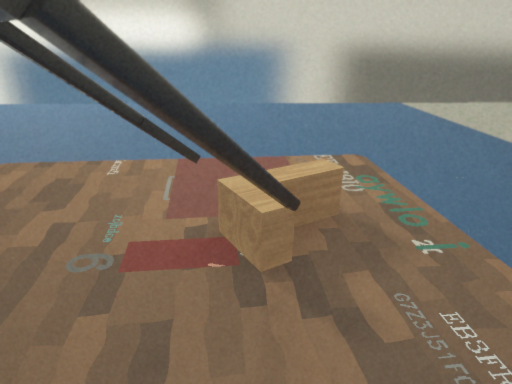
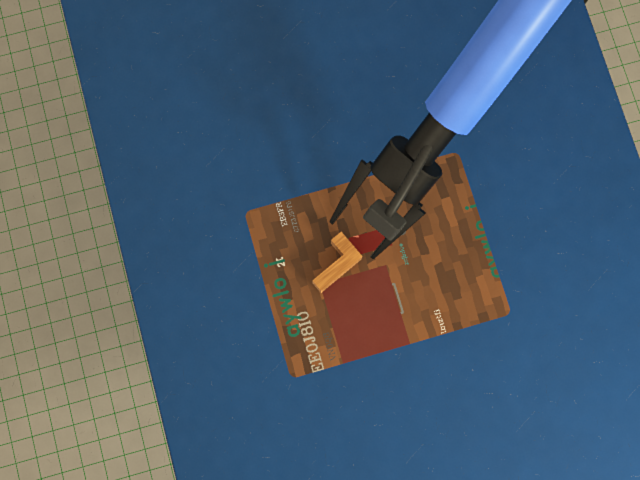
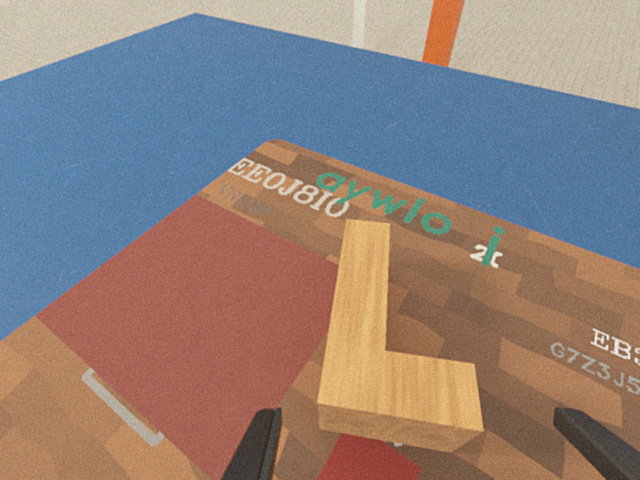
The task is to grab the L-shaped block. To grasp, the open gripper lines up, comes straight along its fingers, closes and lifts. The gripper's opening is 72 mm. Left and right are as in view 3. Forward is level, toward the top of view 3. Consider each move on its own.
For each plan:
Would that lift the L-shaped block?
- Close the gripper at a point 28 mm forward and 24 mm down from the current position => Yes.
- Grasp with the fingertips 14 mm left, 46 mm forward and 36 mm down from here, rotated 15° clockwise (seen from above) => No.
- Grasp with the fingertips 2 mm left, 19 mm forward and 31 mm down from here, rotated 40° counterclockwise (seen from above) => Yes.
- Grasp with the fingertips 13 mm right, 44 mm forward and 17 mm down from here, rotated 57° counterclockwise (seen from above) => No.
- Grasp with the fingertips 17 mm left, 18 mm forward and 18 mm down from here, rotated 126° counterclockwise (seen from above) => No.
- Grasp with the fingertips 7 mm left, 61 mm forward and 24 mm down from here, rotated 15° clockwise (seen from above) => Yes.
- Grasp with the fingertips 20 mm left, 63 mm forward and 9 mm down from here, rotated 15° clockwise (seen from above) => No.
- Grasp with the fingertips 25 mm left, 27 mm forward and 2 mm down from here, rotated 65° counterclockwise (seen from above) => No.
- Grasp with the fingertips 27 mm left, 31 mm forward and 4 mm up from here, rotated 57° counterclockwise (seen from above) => No.
